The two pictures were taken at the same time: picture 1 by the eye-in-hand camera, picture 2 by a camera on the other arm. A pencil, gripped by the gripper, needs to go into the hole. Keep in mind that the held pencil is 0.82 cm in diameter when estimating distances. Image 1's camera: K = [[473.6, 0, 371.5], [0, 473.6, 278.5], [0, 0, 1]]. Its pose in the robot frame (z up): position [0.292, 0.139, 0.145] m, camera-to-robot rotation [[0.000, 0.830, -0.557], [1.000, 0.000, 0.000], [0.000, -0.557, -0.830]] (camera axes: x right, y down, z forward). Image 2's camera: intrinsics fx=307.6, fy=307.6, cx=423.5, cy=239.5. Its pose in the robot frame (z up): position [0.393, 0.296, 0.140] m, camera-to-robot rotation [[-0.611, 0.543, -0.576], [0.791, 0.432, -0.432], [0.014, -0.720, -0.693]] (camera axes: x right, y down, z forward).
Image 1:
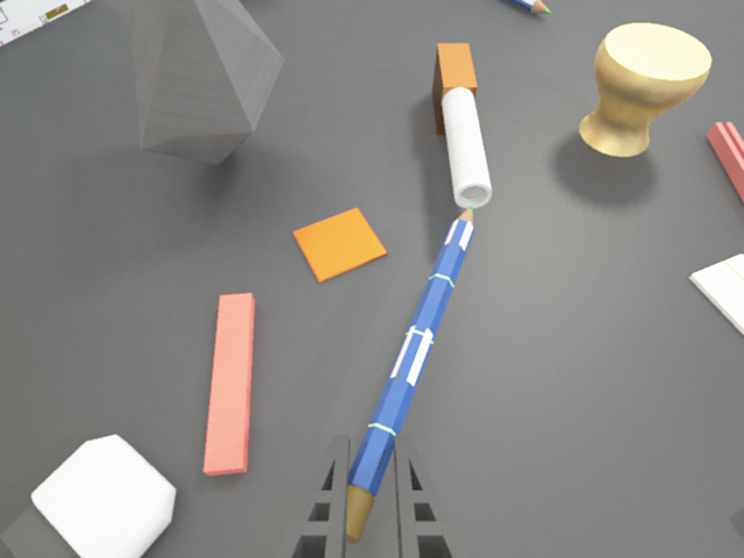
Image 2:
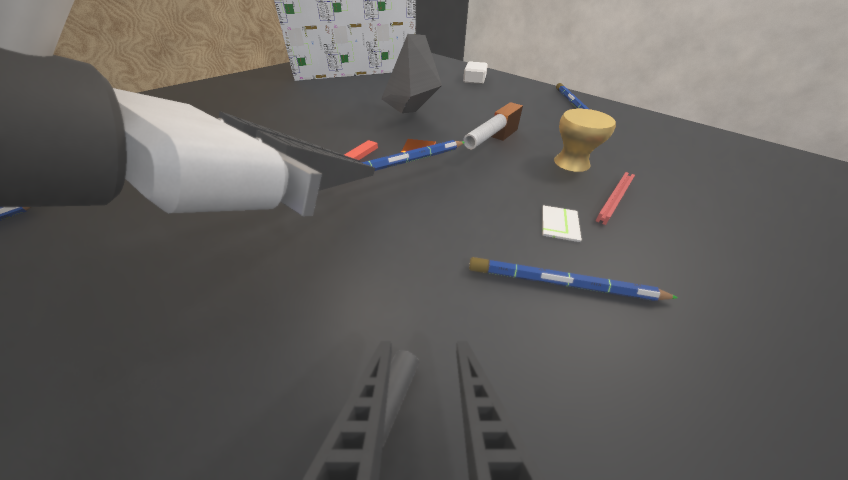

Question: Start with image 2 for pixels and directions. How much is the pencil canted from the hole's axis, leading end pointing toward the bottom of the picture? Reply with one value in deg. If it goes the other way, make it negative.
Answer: 16
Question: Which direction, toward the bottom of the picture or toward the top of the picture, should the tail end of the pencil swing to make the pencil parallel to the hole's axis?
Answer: down
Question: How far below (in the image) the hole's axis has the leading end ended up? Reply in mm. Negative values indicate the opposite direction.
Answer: -2.2
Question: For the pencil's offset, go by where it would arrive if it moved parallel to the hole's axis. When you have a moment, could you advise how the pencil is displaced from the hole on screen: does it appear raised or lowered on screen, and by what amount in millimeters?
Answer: Raised, 2.2 mm
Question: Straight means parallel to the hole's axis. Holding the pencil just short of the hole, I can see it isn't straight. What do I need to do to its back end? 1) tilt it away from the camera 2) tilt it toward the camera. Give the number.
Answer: 2
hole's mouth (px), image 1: (473, 196)
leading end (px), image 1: (471, 206)
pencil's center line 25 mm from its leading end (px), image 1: (450, 258)
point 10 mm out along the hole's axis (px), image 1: (476, 216)
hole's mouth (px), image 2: (469, 141)
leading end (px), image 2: (464, 142)
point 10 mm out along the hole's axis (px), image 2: (463, 146)
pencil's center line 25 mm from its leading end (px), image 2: (439, 148)
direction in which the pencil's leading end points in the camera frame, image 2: [0.86, -0.33, 0.38]
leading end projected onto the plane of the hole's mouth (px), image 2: (468, 139)
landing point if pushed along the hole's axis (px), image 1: (469, 193)
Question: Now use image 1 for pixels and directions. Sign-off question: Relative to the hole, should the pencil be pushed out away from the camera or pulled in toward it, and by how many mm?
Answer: Out away from the camera, 1.8 mm
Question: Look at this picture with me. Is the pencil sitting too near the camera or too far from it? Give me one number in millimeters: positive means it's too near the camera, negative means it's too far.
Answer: +1.8 mm
